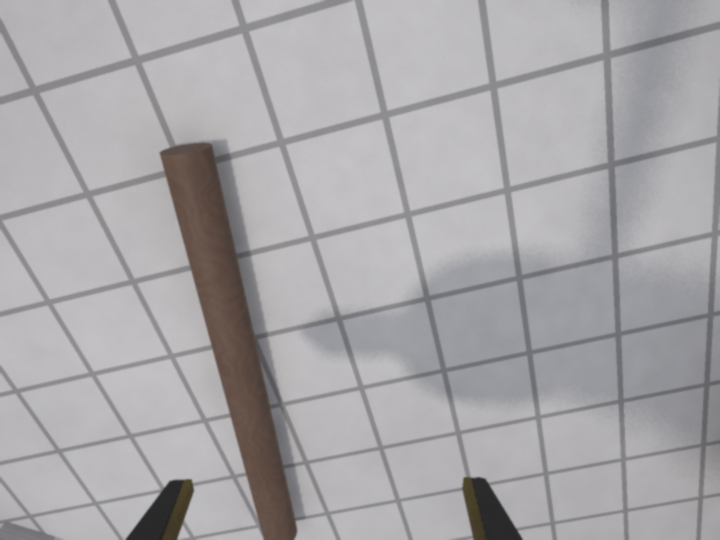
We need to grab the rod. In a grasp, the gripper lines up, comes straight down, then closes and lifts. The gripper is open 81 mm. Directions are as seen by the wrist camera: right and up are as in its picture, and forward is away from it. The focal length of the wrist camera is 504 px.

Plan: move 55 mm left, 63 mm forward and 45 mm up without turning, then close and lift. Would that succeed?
Yes.

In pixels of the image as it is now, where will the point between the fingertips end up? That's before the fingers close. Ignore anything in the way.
[208, 315]

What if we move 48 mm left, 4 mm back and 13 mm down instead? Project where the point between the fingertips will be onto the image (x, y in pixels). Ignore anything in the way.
[161, 532]

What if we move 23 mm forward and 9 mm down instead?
[332, 480]
